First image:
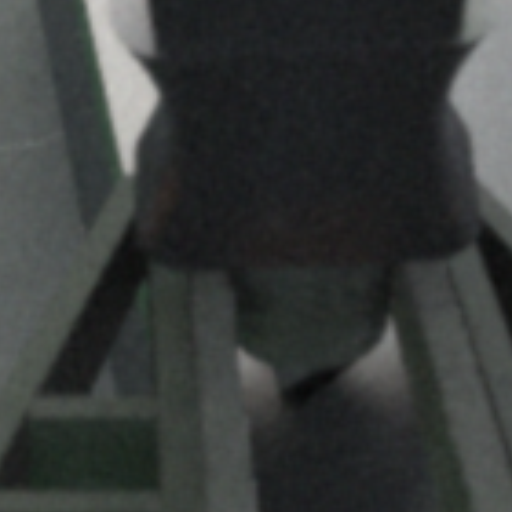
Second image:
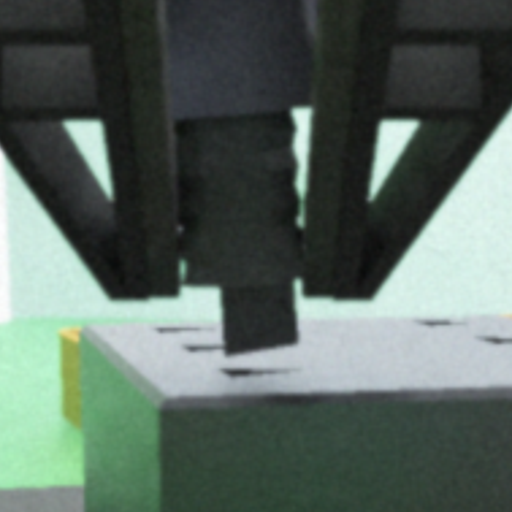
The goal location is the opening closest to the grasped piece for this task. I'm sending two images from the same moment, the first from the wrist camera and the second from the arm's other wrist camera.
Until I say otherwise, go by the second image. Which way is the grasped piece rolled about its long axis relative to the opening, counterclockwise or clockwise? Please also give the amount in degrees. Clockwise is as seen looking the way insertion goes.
10° clockwise
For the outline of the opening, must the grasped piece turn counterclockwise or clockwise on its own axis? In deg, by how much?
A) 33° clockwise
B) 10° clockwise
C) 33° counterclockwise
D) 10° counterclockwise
D
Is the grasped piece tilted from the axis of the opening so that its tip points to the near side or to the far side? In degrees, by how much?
4° to the far side
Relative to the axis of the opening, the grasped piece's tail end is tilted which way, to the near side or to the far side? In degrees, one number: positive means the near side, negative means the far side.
4
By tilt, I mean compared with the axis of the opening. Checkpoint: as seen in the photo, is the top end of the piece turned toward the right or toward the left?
left
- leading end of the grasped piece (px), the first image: (306, 342)
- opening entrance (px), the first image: (305, 360)
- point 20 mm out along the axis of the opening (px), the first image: (326, 149)
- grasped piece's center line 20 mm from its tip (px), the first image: (304, 150)
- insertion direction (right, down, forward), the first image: [0.01, 0.71, 0.70]
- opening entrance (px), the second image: (249, 372)
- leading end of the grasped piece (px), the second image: (249, 348)
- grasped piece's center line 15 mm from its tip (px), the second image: (234, 139)
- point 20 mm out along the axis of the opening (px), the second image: (247, 91)
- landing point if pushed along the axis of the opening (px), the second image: (249, 371)
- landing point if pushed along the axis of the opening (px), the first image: (305, 358)
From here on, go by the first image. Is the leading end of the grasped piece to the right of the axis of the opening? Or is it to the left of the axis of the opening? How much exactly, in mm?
0.0 mm
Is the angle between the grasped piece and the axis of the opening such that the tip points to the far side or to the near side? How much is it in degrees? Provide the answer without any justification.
5° to the far side
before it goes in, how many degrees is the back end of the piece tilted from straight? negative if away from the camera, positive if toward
+5°
